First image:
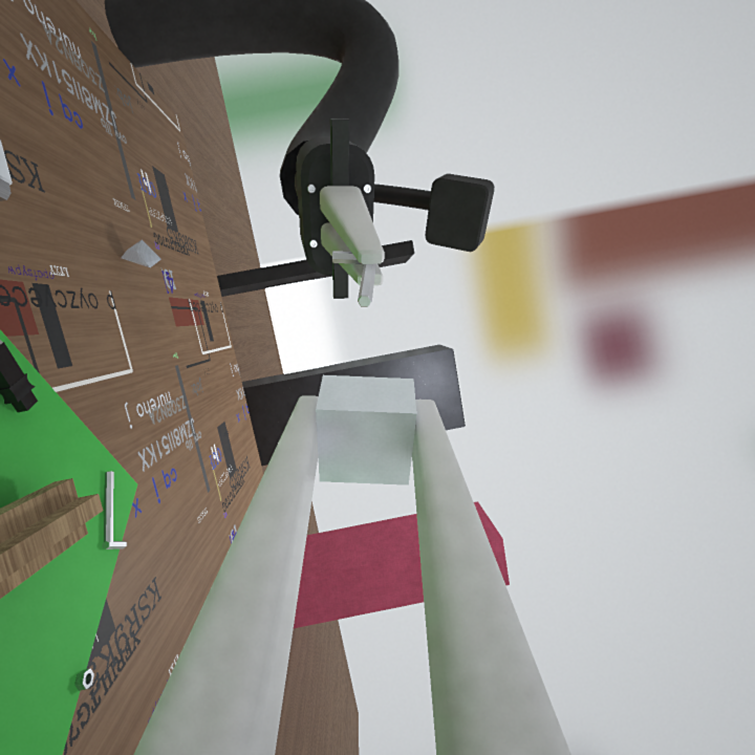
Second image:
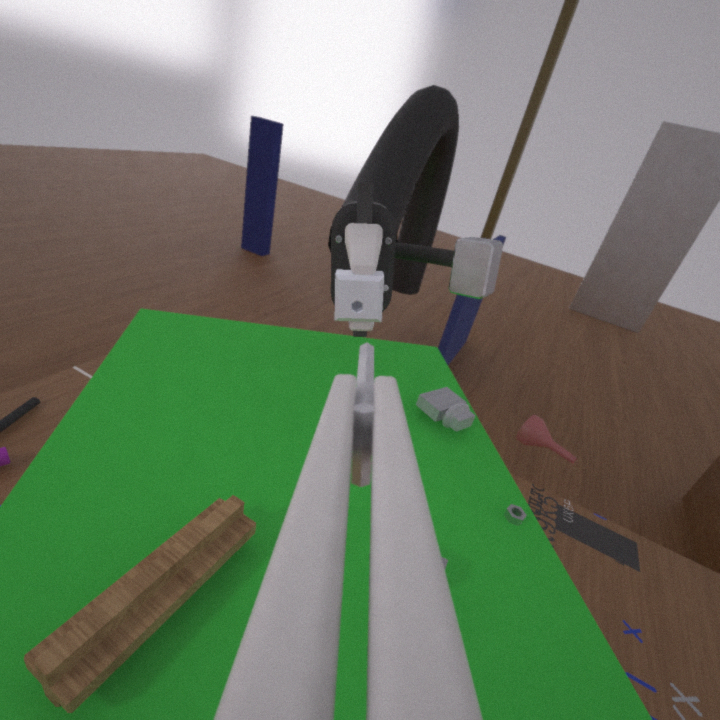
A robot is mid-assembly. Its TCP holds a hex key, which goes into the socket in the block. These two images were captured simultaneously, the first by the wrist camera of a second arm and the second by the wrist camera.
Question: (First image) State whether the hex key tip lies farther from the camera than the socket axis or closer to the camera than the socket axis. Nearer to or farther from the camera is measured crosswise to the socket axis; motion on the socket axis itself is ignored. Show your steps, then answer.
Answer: The first image: tip at [364, 301], socket at [354, 409]
The second image: tip at [366, 349], socket at [357, 306]
Let g be the gap along the axis, d the offset away from the first image's camera, and s the offset to the right in the first image
s ≈ -0.1 mm
In the first image it looks 42.9 mm out along the axis: 0.62 g - 0.79 d = 42.9
In the second image it looks 4.2 mm across the axis (right is positive): -1.0 d - 0.08 s = 4.2
Solving: g = 63.9 mm, d = -4.2 mm
=> Closer

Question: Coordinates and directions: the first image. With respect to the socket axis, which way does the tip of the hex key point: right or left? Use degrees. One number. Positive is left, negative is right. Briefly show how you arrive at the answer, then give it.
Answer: Tip at [364, 301]
30 mm back along its center line: [368, 275]
If it were straight, that would be at [367, 273]
The difference has a component of 1.3 px right
At about 2.22 px/mm, that's 1.3 / 2.22 = 0.6 mm
Its tail end leans asin(0.6 / 30) = 1° that way, so its tip points left
=> 1

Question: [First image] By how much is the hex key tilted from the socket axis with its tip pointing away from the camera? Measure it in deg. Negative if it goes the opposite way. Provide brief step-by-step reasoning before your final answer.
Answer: Tip at [364, 301]
30 mm back along its center line: [368, 275]
If it were straight, that would be at [367, 273]
The difference has a component of 1.5 px farther from the camera
At about 2.13 px/mm, that's 1.5 / 2.13 = 0.7 mm
Its tail end leans asin(0.7 / 30) = 1° that way, so its tip points closer to the camera
=> -1
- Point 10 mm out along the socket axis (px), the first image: [356, 389]
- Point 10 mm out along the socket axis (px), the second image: [357, 311]
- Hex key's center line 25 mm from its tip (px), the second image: [365, 375]
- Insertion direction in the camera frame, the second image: [0.01, -0.38, 0.93]
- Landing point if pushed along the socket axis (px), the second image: [365, 306]
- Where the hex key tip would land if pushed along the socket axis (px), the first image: [355, 397]

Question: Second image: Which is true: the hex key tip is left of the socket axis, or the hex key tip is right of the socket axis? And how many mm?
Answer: 4.2 mm right

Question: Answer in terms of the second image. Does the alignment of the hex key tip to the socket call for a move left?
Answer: Yes
